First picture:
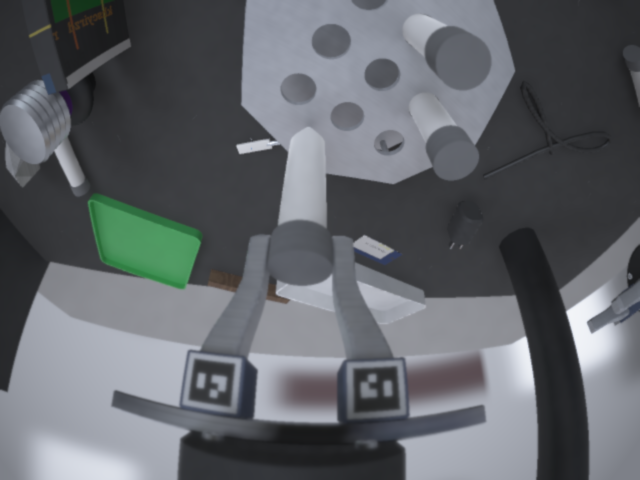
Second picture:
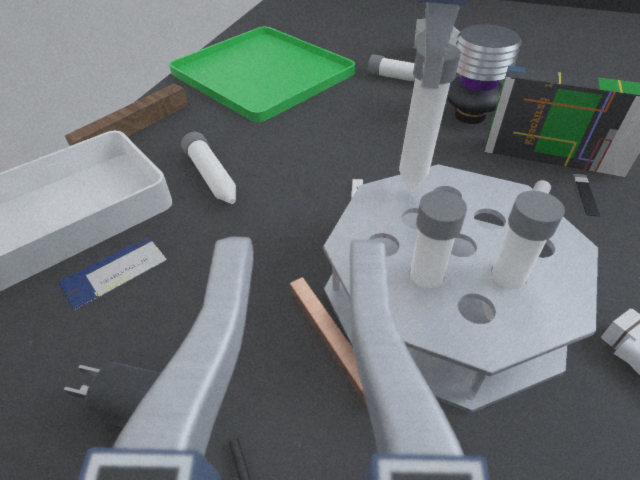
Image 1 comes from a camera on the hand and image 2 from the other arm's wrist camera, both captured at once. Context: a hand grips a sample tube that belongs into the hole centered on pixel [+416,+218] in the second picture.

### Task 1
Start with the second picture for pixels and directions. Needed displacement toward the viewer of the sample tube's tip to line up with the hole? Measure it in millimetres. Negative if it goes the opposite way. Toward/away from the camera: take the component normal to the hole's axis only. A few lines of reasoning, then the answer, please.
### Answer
The second picture: tip at [409, 190], hole at [416, 218]
The first picture: tip at [308, 130], hole at [347, 116]
Let g be the gap along the axis, d the offset away from the second picture's camera, and s the offset to the right in the second picture
s ≈ -7.5 mm
In the second picture it looks 17.6 mm out along the axis: 0.74 g + 0.68 d + 0.01 s = 17.6
In the first picture it looks -23.2 mm across the axis (right is positive): -0.98 d + 0.2 s = -23.2
Solving: g = 3.5 mm, d = 22.1 mm
Answer: 22.1
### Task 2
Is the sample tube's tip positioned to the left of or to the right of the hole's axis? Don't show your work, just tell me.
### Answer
Left
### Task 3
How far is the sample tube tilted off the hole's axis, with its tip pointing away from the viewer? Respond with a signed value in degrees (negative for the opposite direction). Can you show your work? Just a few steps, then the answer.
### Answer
If it were straight, the sample tube would be seen about 51° from end-on
It's seen about 51° from end-on
Its tail end leans 51 - 51 = 0°
Answer: 0
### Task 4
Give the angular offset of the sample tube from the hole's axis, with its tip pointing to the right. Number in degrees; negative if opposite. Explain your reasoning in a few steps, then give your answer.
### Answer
Tip at [409, 190]
50 mm back along its center line: [423, 124]
If it were straight, that would be at [420, 123]
The difference has a component of 3.1 px to the right
At about 1.75 px/mm, that's 3.1 / 1.75 = 1.8 mm
Its tail end leans asin(1.8 / 50) = 2° that way, so its tip points to the left
Answer: -2
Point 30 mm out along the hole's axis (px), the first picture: [352, 145]
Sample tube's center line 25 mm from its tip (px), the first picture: [306, 154]
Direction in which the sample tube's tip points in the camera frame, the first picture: [0.02, -0.77, 0.64]
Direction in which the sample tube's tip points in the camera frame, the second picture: [-0.02, 0.69, 0.72]
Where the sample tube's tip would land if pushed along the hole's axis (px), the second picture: [409, 194]
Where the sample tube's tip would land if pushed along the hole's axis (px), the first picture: [308, 127]
